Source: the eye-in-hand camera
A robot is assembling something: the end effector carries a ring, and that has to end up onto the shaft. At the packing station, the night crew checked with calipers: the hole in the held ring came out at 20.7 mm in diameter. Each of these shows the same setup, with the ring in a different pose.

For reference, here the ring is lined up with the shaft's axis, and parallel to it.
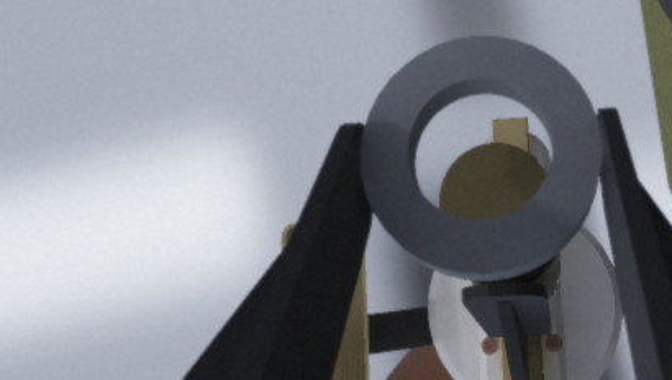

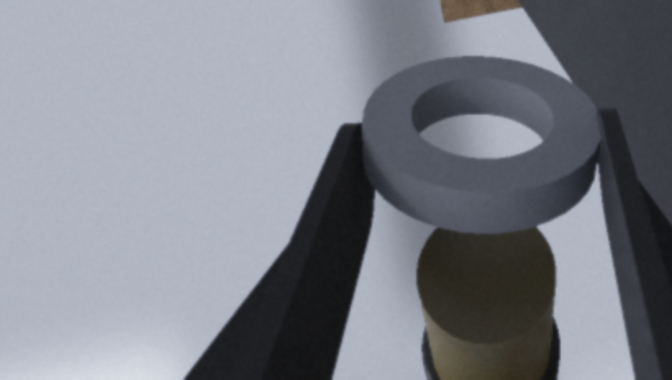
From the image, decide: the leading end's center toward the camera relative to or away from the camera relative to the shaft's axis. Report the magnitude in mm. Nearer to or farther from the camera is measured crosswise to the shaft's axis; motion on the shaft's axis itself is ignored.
14.5 mm away
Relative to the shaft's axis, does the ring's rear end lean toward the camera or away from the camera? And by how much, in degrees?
21° away
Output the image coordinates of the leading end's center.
[480, 153]

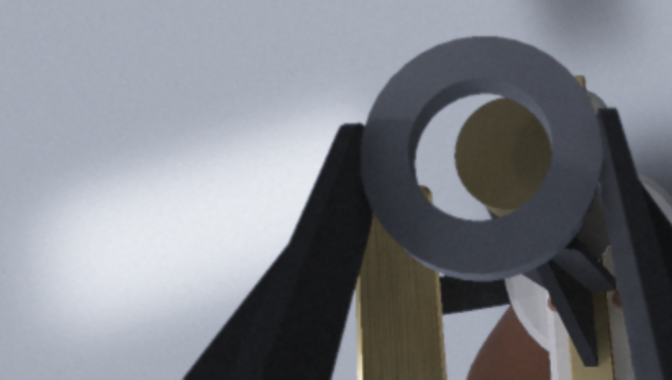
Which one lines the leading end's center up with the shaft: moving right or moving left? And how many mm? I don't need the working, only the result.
0.1 mm left
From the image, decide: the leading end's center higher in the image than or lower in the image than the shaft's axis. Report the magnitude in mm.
6.1 mm lower
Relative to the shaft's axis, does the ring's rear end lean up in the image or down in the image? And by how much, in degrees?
2° up
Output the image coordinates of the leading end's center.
[483, 159]

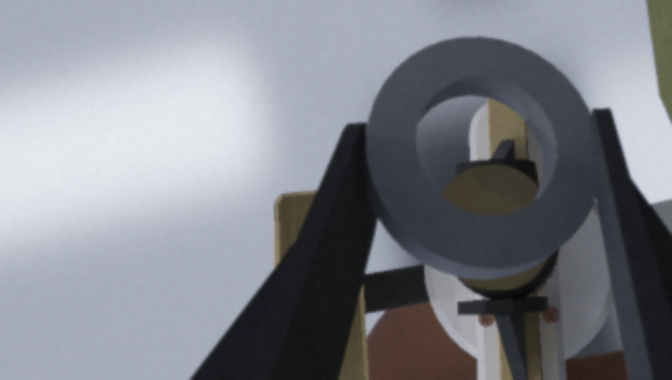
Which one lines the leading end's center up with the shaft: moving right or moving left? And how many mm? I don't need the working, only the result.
1.0 mm right
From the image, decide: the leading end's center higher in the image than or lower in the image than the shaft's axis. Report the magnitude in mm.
8.1 mm higher
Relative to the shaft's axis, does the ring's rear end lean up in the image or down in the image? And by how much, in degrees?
11° up
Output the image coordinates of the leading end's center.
[476, 159]

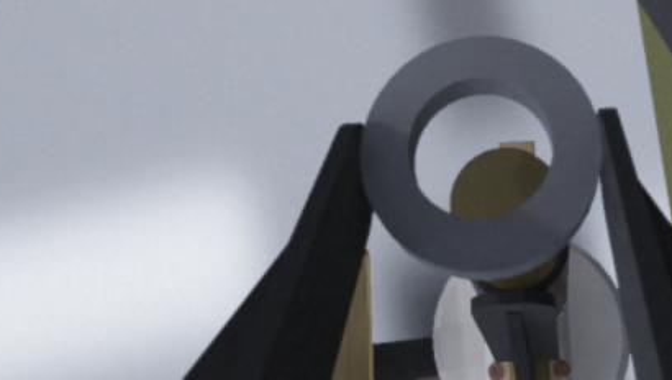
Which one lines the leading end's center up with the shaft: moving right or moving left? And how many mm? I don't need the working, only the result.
1.9 mm right
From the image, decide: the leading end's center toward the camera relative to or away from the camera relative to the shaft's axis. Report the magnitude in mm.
0.9 mm toward
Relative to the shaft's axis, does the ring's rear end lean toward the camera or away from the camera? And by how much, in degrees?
2° toward
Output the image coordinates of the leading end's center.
[483, 159]

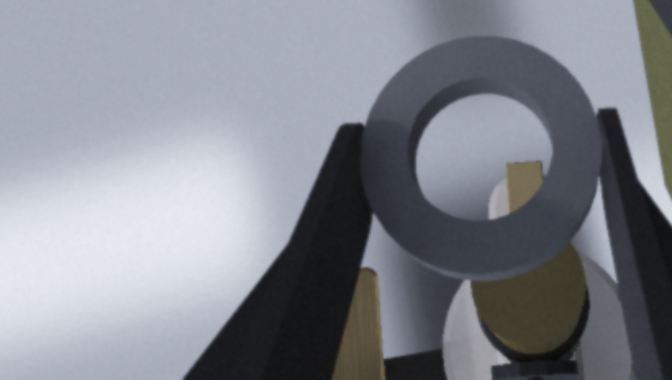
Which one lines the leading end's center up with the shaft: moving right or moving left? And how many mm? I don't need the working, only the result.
5.3 mm right
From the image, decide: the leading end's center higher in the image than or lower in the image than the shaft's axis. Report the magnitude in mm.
13.5 mm higher
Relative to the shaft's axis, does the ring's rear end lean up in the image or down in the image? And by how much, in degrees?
0°
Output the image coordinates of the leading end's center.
[484, 159]

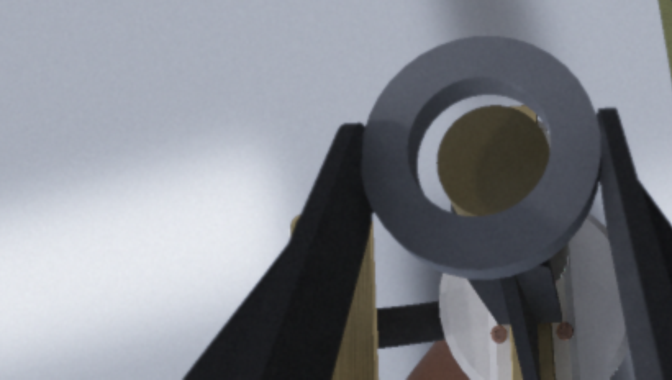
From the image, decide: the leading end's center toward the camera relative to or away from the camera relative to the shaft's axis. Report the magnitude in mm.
5.5 mm toward
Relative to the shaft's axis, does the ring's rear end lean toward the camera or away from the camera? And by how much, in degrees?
2° away
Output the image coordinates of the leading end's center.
[485, 159]
